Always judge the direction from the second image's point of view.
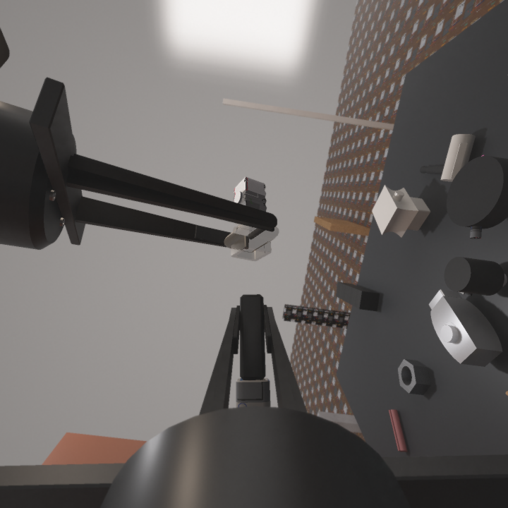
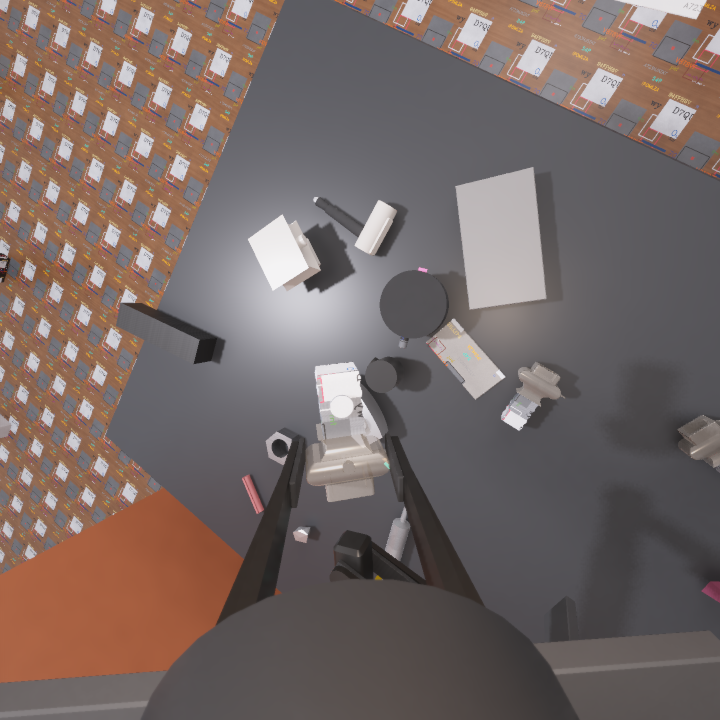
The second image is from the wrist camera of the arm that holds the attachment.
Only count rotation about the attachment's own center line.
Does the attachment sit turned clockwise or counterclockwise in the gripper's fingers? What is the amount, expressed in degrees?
counterclockwise, 6 deg

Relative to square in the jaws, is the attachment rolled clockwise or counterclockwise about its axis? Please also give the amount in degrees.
counterclockwise, 6 deg
